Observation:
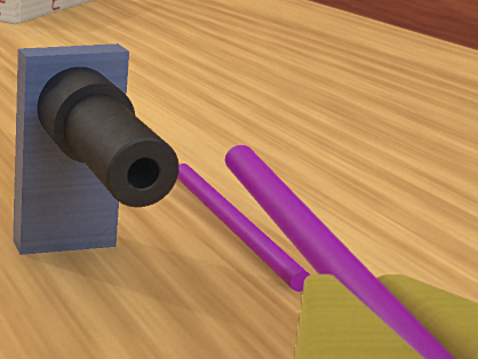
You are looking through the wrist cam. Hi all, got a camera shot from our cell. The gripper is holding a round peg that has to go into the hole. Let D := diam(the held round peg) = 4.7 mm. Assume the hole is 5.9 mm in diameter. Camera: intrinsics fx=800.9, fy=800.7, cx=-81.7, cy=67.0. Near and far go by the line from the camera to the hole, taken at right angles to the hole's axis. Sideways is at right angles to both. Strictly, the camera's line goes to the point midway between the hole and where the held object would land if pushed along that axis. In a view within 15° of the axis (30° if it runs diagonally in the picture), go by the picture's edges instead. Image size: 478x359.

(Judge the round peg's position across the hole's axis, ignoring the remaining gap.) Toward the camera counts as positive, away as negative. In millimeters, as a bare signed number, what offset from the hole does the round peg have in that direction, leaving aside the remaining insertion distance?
-3.2

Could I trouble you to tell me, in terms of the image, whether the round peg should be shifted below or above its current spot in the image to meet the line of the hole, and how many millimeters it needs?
Below, 12.4 mm

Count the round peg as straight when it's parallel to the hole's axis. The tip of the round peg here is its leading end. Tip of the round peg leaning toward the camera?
No

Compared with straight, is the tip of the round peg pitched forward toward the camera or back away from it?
The tip is pitched back away from the camera.

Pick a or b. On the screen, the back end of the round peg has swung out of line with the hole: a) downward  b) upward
a

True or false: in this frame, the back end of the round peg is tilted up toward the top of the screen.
False
